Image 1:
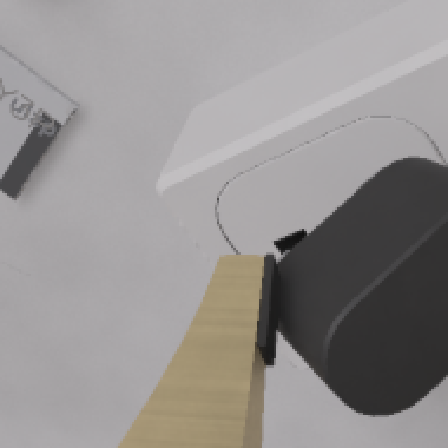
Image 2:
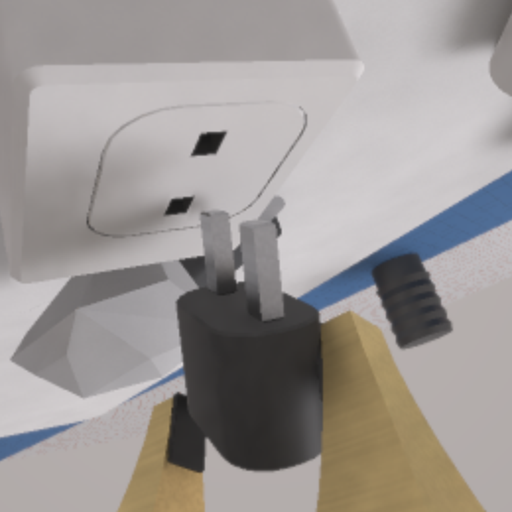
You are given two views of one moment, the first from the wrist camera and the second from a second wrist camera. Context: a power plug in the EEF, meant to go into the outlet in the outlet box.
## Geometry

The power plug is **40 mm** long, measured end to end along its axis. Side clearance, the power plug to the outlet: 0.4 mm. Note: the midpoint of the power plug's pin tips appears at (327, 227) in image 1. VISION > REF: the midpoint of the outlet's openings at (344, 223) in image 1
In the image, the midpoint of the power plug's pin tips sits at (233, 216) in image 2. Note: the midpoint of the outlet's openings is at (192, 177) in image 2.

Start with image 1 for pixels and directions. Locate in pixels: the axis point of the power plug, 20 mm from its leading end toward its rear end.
(377, 262)

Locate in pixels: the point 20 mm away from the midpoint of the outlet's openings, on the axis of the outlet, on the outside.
(337, 290)

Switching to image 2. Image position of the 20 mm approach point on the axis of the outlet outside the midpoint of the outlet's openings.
(223, 277)

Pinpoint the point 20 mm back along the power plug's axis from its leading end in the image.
(244, 322)

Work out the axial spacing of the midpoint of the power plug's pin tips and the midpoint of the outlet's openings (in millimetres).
9

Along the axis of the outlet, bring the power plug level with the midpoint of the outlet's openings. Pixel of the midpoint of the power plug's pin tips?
(220, 175)

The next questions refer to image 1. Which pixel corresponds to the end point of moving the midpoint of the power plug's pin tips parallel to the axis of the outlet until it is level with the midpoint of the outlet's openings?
(331, 200)

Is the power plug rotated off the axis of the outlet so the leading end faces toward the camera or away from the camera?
away

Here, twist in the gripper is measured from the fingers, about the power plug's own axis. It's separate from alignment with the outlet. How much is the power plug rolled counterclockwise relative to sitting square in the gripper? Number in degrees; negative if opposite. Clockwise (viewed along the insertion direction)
35.6

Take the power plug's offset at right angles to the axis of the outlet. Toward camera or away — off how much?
5 mm toward the camera.

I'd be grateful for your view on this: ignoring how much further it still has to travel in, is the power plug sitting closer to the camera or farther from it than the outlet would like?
closer

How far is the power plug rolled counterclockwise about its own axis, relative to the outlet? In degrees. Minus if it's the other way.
3.8

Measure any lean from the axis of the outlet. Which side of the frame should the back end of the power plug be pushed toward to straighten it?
Left

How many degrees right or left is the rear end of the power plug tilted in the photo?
24.8° right.

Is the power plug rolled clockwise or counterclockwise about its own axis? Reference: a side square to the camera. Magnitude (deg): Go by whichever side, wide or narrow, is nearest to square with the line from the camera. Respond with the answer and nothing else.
14.5 deg clockwise

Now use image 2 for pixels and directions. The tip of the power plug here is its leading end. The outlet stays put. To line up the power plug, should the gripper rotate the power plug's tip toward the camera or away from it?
Rotate the tip 30.2° away from the camera.

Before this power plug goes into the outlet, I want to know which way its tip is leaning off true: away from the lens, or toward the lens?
Toward the lens
